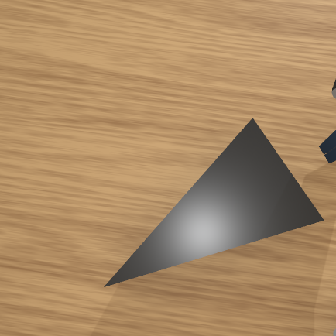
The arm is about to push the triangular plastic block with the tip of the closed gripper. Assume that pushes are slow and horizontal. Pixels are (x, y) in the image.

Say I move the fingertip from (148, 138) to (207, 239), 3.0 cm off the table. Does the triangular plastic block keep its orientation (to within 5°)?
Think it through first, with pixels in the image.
In the image, it goes mostly down.
The center of mass is at (226, 209).
The push's line passes left of the center of mass.
Pushing down, left of the center of mass, turns it counterclockwise.
Answer: No.
